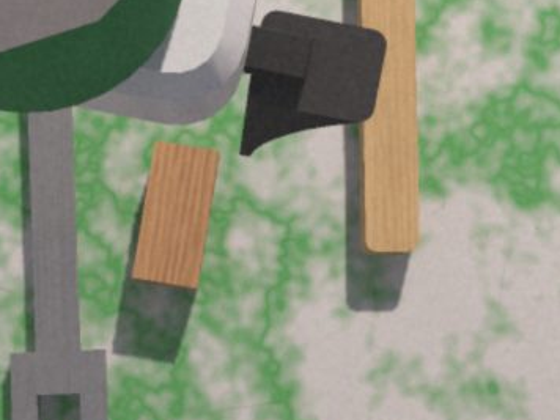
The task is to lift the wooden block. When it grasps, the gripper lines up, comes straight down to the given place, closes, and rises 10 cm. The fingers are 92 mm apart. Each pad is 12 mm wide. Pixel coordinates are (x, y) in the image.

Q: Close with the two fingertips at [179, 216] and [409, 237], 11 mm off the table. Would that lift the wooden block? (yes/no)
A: no
